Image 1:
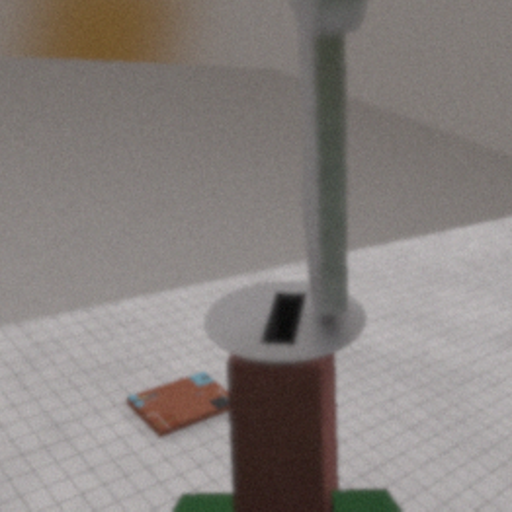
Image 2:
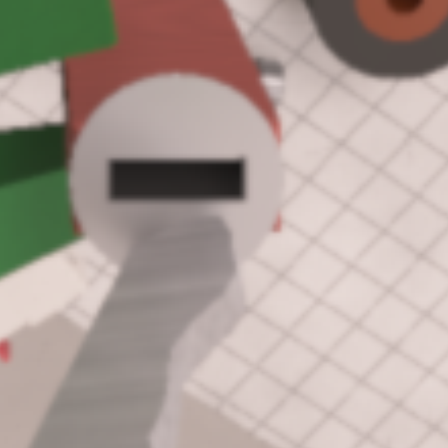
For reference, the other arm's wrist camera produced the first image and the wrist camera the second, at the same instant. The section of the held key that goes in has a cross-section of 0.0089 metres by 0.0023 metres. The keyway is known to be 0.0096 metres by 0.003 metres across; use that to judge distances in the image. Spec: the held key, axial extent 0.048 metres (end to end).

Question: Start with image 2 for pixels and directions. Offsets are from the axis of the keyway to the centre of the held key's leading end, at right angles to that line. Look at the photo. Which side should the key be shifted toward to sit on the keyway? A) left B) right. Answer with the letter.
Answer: A
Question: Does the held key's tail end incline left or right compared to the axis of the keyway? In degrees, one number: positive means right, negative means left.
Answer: -18
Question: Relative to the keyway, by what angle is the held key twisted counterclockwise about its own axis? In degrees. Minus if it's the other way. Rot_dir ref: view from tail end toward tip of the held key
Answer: 16
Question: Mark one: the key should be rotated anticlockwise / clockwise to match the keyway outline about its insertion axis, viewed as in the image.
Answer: clockwise
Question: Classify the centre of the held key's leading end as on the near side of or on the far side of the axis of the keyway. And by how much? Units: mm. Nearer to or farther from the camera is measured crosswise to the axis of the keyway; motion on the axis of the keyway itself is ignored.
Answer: Far side, 3.9 mm
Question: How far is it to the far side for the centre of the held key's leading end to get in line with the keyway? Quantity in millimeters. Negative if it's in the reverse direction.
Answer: -3.9
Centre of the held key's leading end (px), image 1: (325, 302)
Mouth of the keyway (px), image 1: (284, 317)
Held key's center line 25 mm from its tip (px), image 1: (318, 66)
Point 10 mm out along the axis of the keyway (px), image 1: (281, 212)
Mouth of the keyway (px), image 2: (177, 179)
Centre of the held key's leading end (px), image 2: (206, 233)
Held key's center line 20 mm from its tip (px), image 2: (138, 395)
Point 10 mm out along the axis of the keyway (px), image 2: (193, 245)
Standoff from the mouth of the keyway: 0.6 mm
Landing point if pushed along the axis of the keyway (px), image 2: (205, 229)
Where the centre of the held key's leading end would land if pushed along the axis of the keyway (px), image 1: (325, 308)
